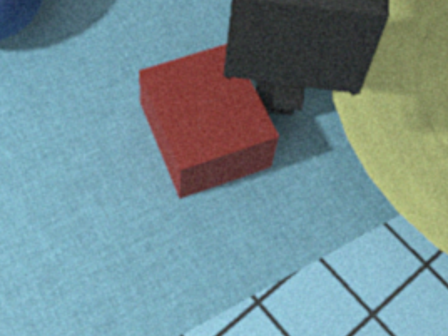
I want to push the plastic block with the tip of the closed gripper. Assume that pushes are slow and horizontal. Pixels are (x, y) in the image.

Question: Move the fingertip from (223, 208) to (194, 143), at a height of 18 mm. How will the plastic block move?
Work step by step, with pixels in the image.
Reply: In the image, it goes mostly up.
The center of mass is at (205, 119).
The push's line passes left of the center of mass.
Pushing up, left of the center of mass, turns it clockwise.
Answer: It slides, and turns clockwise by about 25° (seen from above).
